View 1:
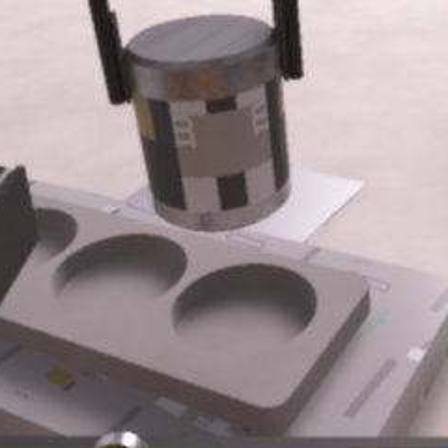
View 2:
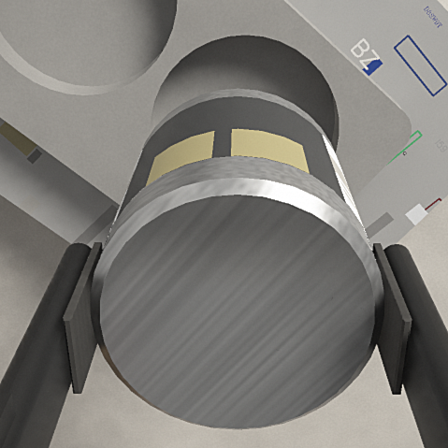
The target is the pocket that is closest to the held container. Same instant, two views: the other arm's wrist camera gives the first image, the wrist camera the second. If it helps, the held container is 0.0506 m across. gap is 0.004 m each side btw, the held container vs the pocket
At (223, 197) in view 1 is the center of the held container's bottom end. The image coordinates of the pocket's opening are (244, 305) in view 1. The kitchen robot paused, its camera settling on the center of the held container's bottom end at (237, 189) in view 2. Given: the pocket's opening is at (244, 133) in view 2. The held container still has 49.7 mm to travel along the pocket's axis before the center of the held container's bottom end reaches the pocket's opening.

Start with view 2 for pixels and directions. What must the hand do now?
It's lined up and straight, so slide it straight in.
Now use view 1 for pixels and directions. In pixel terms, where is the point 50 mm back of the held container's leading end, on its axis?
(204, 68)
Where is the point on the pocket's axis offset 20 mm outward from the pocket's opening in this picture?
(238, 264)
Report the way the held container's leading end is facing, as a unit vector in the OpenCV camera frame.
[0.06, 0.86, 0.51]
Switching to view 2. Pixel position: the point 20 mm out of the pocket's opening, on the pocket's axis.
(245, 154)
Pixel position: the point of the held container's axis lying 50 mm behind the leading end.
(237, 290)
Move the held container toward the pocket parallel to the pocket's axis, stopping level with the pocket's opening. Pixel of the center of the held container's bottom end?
(238, 130)
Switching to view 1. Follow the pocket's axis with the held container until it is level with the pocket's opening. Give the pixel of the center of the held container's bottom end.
(238, 305)
